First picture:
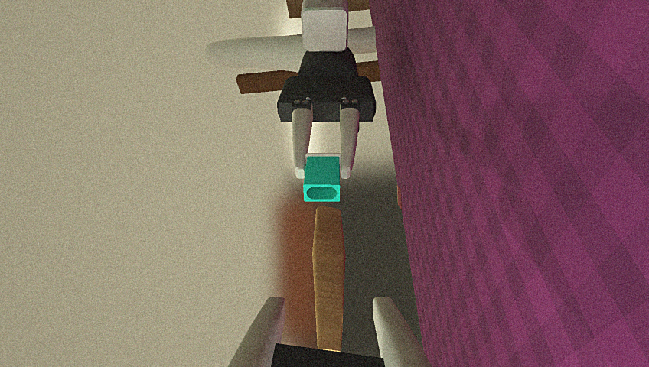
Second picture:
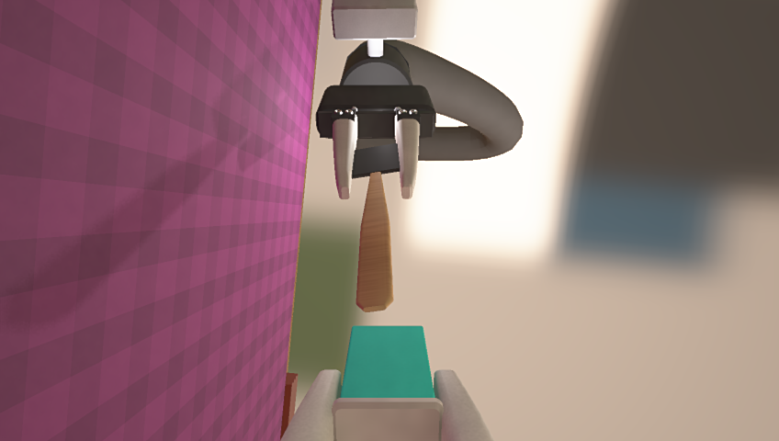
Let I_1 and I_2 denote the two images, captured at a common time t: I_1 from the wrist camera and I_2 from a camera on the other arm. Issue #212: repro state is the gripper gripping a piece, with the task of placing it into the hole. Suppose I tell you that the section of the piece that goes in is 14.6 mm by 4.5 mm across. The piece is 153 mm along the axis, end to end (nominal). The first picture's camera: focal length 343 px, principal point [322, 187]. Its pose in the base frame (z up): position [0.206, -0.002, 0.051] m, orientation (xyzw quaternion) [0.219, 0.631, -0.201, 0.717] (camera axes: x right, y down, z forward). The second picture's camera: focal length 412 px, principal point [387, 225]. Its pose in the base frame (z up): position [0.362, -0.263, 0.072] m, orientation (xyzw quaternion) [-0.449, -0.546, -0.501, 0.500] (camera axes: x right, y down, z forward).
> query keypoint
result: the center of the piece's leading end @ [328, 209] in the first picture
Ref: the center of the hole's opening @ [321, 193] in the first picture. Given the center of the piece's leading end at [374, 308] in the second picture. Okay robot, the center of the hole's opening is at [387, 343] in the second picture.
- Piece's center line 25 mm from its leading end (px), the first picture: [328, 225]
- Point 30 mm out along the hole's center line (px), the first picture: [320, 224]
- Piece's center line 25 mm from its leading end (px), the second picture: [375, 266]
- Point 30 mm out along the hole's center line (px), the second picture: [387, 303]
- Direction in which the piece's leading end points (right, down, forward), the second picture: [0.02, 0.55, -0.84]
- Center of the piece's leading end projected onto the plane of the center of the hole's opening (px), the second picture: [372, 336]
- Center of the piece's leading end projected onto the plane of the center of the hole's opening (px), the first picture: [329, 189]

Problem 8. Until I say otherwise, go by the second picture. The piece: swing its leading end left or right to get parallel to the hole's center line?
Left

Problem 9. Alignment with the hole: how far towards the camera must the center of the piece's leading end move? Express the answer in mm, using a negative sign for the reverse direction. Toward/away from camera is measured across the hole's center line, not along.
-3

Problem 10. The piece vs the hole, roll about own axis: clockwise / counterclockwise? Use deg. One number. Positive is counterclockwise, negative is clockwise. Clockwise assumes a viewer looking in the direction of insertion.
-9

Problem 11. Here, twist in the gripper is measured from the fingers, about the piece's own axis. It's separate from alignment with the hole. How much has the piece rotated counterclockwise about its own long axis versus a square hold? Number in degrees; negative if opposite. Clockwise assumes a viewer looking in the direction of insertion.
-9

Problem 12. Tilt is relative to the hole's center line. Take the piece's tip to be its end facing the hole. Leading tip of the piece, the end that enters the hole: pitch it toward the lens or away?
Toward the lens

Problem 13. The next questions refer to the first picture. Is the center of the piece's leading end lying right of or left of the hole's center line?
Right

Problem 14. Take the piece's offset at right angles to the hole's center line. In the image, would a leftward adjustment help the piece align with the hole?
Yes
